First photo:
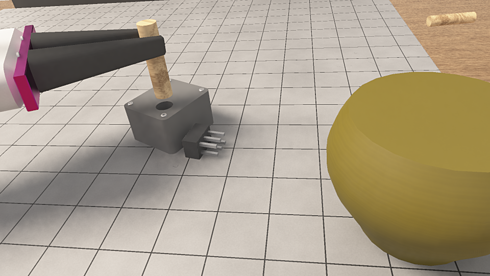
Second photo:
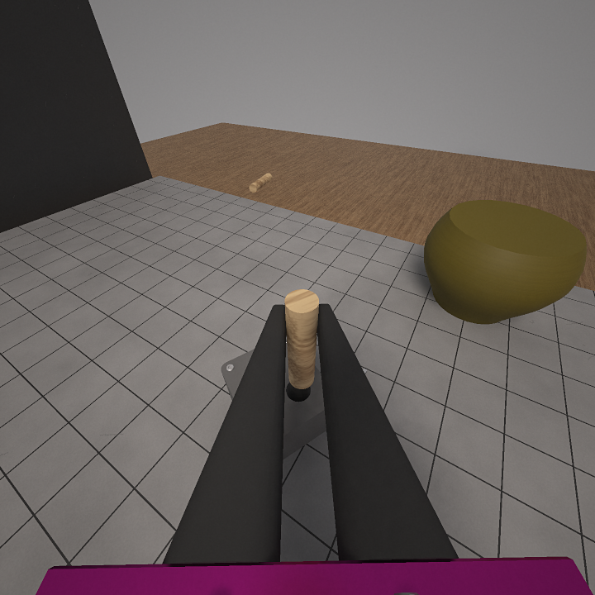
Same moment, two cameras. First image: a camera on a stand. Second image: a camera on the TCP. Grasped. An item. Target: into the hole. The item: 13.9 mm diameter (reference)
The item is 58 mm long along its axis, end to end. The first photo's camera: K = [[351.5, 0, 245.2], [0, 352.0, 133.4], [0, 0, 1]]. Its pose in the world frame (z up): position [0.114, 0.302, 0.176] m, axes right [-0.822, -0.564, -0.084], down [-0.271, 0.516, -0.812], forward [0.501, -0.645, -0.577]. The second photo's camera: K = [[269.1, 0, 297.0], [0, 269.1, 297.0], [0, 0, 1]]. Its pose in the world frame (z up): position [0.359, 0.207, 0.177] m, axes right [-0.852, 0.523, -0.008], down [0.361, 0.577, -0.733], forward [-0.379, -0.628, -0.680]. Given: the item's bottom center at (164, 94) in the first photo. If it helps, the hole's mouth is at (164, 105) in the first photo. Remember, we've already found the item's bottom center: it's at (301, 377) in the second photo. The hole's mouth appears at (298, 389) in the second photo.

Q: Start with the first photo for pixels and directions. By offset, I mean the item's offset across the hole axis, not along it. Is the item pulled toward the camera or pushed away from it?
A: pulled
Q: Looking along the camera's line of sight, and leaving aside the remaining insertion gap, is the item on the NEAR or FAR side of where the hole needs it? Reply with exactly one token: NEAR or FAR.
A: NEAR
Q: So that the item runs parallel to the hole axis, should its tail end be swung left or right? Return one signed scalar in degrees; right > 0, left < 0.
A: 0
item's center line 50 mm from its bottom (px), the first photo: (149, 33)
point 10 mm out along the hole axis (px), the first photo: (161, 94)
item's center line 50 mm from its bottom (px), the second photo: (301, 314)
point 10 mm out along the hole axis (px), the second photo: (298, 380)
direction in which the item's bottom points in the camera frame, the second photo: [0.01, 0.73, 0.68]
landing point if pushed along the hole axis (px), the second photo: (301, 387)
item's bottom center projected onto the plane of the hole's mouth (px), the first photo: (166, 106)
